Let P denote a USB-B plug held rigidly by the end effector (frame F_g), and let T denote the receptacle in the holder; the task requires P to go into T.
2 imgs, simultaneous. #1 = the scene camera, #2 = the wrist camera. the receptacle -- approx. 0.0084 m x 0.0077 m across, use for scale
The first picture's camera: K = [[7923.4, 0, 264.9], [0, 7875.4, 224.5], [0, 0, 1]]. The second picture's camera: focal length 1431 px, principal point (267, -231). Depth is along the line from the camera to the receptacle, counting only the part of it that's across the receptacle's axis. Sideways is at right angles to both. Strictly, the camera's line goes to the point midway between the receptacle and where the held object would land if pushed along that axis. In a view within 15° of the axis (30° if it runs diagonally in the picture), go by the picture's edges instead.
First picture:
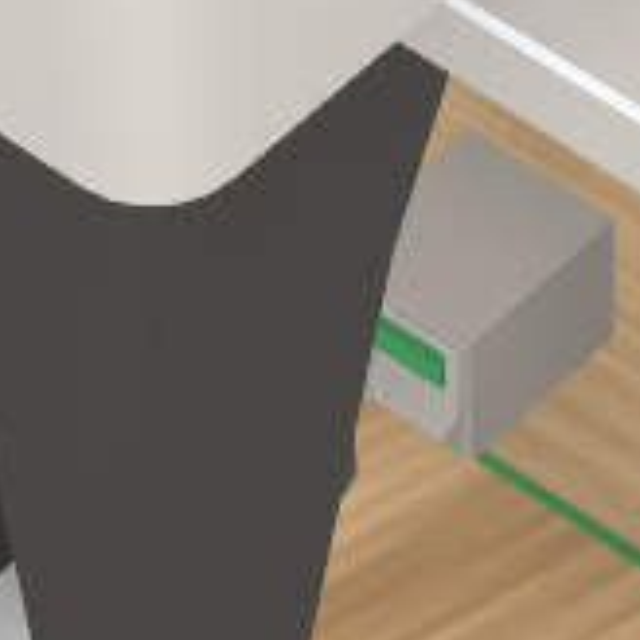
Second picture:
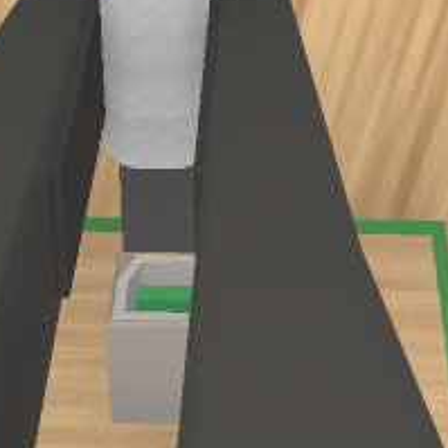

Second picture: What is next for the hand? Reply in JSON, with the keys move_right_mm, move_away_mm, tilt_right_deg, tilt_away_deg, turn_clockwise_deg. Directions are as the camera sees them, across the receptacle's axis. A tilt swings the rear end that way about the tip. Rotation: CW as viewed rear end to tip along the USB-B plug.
{"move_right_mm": 0.0, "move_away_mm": 0.1, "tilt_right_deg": 0, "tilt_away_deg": 0, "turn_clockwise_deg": 0}
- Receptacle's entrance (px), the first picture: (394, 361)
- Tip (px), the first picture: (310, 433)
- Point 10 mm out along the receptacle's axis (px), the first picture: (287, 455)
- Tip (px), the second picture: (163, 230)
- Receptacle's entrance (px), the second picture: (165, 287)
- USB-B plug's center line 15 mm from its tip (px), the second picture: (160, 115)
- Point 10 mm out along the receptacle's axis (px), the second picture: (163, 213)
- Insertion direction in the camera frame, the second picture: [0.00, 0.92, 0.38]
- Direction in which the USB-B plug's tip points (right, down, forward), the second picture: [0.00, 0.92, 0.38]
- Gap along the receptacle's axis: 7.9 mm
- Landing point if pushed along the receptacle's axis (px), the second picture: (165, 287)
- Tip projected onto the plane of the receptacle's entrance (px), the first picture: (394, 360)
